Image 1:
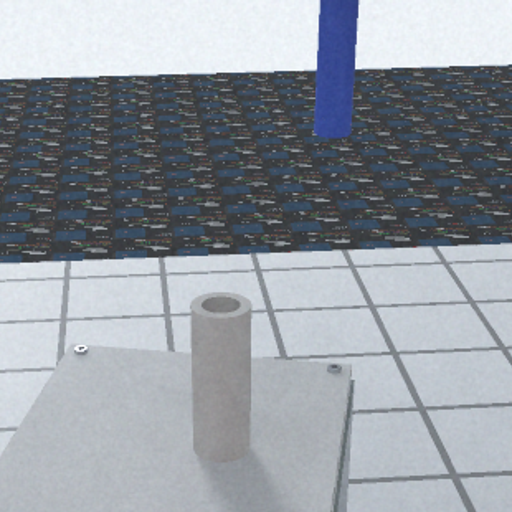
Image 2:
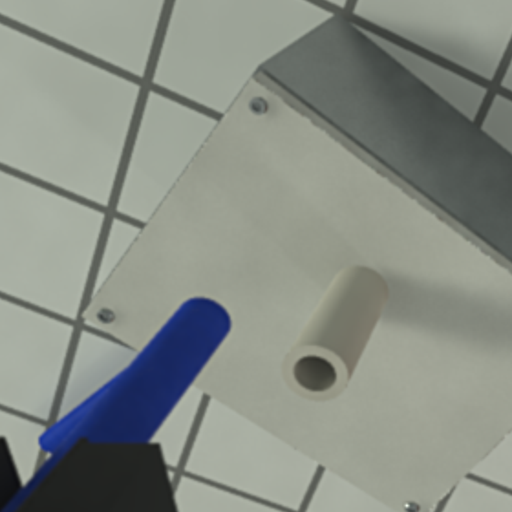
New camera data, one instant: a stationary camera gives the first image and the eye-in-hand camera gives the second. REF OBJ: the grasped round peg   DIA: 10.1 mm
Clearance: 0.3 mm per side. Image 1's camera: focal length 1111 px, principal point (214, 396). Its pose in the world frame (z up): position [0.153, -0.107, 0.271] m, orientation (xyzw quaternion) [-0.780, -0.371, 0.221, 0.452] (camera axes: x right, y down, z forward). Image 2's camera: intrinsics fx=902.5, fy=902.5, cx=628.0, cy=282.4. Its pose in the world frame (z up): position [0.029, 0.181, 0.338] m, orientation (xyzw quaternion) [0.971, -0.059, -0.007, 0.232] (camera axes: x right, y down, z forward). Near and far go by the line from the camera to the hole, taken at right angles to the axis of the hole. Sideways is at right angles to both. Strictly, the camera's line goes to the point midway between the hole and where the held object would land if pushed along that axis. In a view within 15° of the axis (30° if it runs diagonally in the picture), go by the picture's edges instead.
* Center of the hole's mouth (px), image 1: (220, 304)
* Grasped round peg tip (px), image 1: (332, 132)
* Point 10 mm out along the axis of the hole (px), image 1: (220, 270)
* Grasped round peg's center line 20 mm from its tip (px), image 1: (336, 58)
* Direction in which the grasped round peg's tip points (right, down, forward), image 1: [0.00, 0.86, 0.51]
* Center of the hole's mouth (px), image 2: (314, 373)
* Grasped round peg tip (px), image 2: (204, 320)
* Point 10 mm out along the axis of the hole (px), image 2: (302, 395)
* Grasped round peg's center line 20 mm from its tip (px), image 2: (159, 376)
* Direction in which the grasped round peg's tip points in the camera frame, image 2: [-0.03, -0.45, 0.89]
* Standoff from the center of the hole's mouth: 40.7 mm
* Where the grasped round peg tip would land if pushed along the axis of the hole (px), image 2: (275, 235)
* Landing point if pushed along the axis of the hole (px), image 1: (326, 270)
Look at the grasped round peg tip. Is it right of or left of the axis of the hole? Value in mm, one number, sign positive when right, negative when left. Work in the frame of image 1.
29.4
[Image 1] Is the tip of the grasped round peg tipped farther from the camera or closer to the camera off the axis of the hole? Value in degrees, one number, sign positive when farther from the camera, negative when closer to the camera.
1
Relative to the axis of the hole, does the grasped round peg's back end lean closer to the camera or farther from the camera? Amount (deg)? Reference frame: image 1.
1 deg closer
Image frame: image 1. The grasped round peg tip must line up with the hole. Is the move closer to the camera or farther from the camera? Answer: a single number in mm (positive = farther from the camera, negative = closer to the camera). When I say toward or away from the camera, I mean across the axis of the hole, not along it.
-24.8
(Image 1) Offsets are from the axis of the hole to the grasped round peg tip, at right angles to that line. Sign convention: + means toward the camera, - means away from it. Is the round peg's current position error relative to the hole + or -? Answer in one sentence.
The error is -.
